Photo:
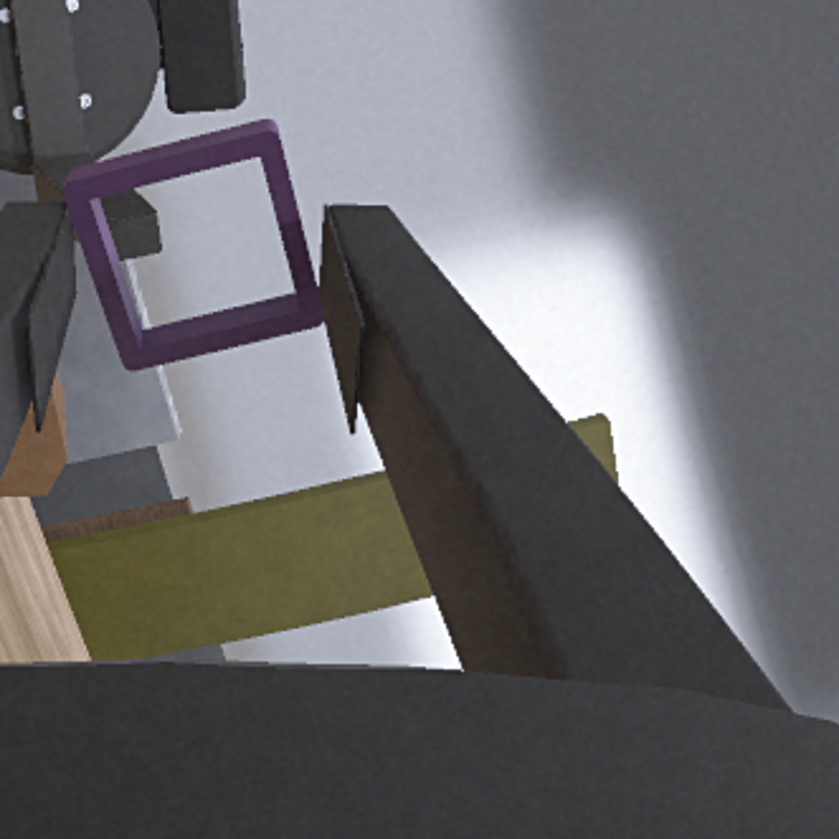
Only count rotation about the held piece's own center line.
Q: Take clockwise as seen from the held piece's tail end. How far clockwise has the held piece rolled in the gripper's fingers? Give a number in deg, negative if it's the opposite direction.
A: -16
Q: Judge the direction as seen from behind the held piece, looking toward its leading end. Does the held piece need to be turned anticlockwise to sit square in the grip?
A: No
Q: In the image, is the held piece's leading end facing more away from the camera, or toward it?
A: Away
